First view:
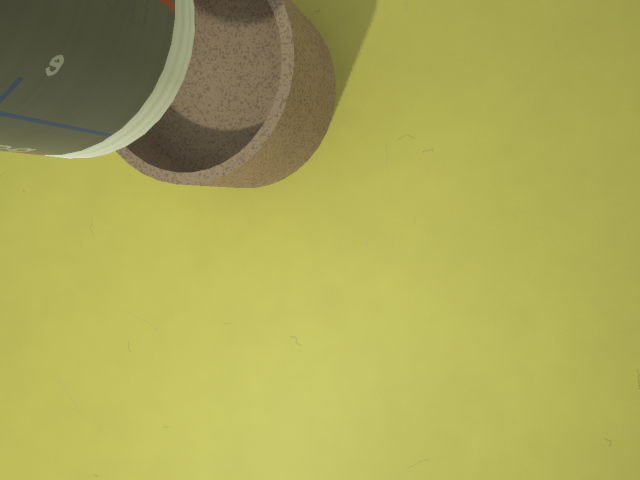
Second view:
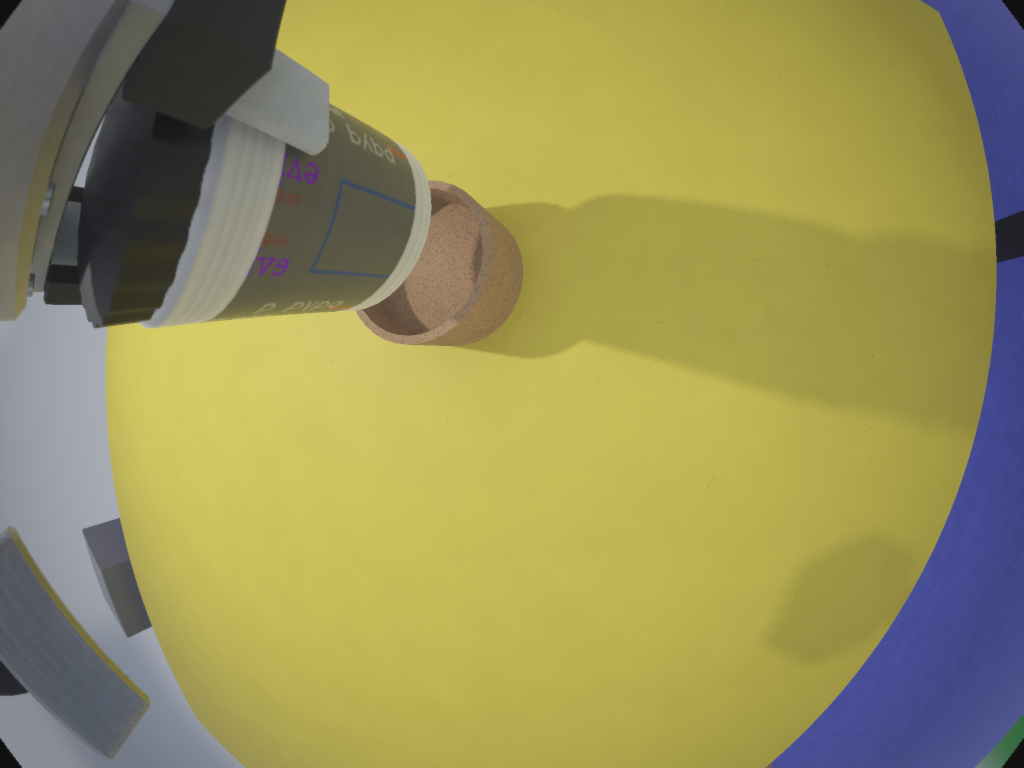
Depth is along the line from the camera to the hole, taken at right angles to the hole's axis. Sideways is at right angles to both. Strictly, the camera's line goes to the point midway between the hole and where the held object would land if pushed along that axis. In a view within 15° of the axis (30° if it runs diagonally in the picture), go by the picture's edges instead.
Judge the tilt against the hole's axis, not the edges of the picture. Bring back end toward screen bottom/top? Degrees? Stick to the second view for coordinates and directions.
Toward screen top, 5.4°
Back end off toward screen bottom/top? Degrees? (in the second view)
Toward screen bottom, 5.4°
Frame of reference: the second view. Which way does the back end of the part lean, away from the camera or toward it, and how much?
Toward the camera, 4.0 degrees.
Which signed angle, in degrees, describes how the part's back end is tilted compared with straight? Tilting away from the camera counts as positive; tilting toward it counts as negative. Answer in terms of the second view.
-4.0°
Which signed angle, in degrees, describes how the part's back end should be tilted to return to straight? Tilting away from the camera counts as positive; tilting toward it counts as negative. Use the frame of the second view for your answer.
+4.0°
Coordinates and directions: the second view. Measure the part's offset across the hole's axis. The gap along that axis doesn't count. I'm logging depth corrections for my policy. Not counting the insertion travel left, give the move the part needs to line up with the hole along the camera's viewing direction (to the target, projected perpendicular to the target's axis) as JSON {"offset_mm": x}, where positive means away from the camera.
{"offset_mm": -4}
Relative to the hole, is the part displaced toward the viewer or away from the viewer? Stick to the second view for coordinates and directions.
Away from the viewer
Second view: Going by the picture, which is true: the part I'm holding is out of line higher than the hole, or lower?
higher
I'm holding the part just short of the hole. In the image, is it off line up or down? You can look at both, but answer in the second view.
up
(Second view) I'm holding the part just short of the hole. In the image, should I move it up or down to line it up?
down
